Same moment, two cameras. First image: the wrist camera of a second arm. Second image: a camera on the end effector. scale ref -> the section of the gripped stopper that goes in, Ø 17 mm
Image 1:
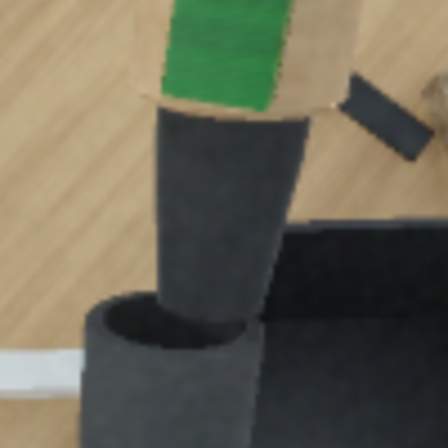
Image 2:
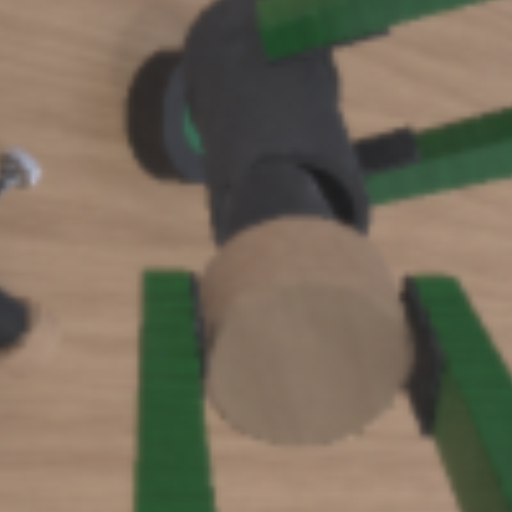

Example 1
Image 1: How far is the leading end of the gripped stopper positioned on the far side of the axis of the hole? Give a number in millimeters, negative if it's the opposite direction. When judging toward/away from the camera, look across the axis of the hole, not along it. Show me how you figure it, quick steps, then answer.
Image 1: tip at [209, 301], hole at [174, 321]
Image 2: tip at [271, 204], hole at [291, 220]
Let g be the gap along the axis, d the offset away from image 1's camera, and s the offset to the right in image 1
s ≈ 4.0 mm
In image 1 it looks 2.6 mm out along the axis: 0.93 g + 0.37 d - 0.01 s = 2.6
In image 2 it looks -2.1 mm across the axis (right is positive): -0.99 d + 0.13 s = -2.1
Solving: g = 1.8 mm, d = 2.6 mm
Answer: 2.6

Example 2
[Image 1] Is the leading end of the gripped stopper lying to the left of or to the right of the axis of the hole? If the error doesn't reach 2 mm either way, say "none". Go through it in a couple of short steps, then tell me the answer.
Tip at [209, 301], hole at [174, 321]
Gap along the axis ≈ 1.8 mm
Pushed straight in, it lands at [207, 315]
Its miss has a component of 33.1 px right
Scale that way ≈ 8.31 px/mm
Offset = 33.1 / 8.31 = 4.0 mm
Answer: Right

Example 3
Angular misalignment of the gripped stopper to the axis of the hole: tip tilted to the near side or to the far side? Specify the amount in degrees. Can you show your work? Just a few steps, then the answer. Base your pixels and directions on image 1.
If it were straight, the gripped stopper would be seen about 69° from end-on
It's seen about 69° from end-on
Its rear end leans 69 - 69 = 0°
Answer: 0°

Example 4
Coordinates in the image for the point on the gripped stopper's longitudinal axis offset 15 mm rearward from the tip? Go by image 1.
[225, 177]

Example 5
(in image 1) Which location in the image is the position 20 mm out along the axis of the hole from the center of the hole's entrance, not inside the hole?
[189, 153]

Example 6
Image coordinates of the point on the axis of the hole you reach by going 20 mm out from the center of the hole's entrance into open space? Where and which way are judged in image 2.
[309, 302]

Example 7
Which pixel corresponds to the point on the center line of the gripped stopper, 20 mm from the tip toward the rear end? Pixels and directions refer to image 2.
[288, 282]

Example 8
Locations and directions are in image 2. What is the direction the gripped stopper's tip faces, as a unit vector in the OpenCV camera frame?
[-0.01, -0.52, 0.85]

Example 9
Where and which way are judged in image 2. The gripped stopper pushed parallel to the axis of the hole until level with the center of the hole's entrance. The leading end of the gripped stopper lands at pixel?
[270, 197]

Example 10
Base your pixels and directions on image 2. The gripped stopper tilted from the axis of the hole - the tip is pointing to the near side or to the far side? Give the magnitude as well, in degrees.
Far side, 1°
